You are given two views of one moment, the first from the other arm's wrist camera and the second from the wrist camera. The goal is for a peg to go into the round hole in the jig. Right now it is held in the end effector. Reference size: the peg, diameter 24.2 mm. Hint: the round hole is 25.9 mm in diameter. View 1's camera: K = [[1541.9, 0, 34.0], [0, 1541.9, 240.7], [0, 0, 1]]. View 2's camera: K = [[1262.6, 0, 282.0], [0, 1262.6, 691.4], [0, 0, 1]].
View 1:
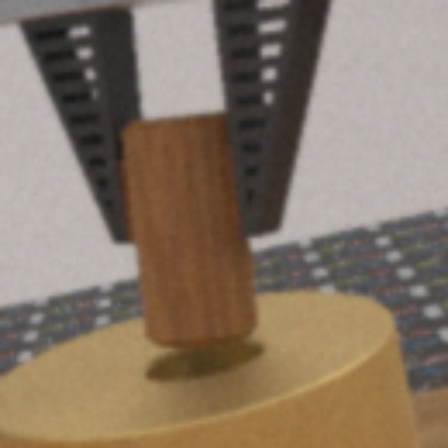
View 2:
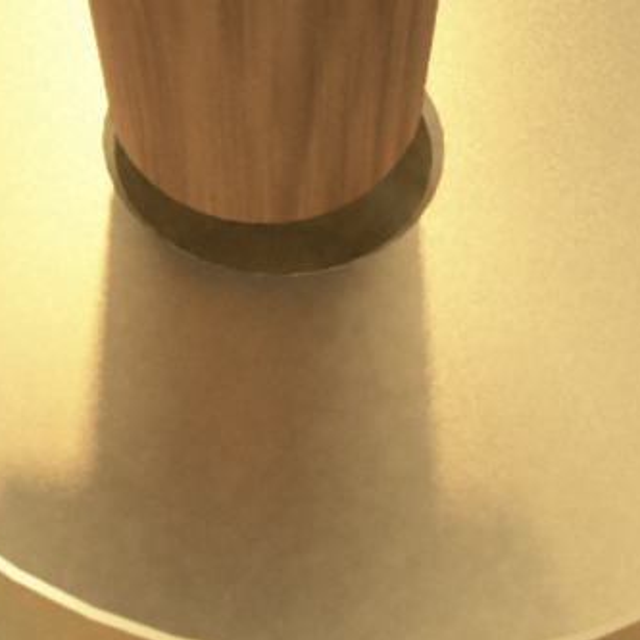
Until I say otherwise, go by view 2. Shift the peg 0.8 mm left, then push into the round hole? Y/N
No. That move goes the wrong way. Tilt the peg's tail end 2° right and 9° farther from the camera, pivoting on its tip. Move the peg 0.8 mm right. Then slide it straight in.
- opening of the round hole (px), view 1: [203, 358]
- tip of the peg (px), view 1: [203, 339]
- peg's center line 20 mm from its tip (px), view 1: [192, 246]
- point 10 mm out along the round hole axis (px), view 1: [192, 314]
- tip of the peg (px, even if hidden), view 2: [265, 100]
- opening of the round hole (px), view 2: [274, 138]
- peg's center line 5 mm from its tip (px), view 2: [264, 53]
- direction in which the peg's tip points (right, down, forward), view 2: [0.00, 0.23, 0.97]
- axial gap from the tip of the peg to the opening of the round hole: 4.1 mm
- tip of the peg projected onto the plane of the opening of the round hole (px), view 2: [264, 141]
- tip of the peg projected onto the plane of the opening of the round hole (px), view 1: [207, 357]
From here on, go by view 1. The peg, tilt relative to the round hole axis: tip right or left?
left
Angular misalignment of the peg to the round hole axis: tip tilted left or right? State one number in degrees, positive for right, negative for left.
-7
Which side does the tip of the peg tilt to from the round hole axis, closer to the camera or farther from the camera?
closer
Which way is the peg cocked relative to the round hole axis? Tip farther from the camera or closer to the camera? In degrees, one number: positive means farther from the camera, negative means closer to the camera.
-6
